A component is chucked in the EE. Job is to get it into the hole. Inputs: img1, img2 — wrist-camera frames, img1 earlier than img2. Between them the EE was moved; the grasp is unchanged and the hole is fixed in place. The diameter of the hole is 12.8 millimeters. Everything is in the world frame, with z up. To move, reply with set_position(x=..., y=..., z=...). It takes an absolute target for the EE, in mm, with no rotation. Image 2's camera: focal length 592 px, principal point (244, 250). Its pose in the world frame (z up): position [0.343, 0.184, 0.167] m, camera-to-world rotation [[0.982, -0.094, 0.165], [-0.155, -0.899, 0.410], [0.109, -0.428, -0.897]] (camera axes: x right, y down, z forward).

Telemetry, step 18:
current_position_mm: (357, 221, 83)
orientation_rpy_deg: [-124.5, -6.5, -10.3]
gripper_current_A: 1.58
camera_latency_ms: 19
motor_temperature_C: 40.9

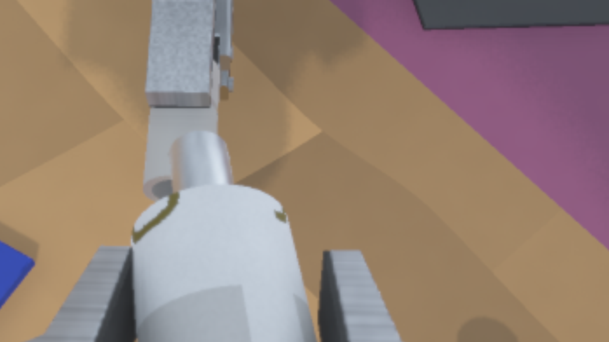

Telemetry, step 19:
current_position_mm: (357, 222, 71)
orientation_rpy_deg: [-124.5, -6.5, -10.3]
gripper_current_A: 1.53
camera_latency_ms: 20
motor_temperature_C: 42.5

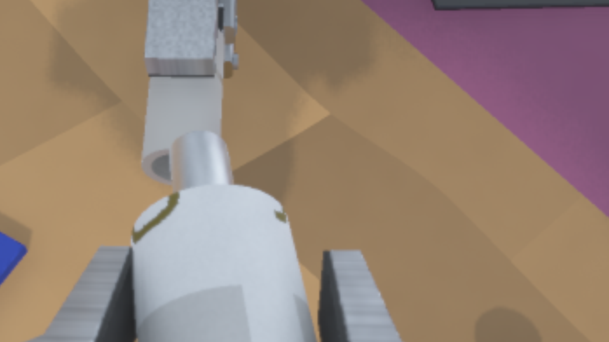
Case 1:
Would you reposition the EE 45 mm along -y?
set_position(x=357, y=177, z=71)
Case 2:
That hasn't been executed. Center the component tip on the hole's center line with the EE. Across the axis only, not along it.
set_position(x=354, y=224, z=58)
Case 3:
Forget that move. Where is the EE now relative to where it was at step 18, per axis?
(0, 1, -12)
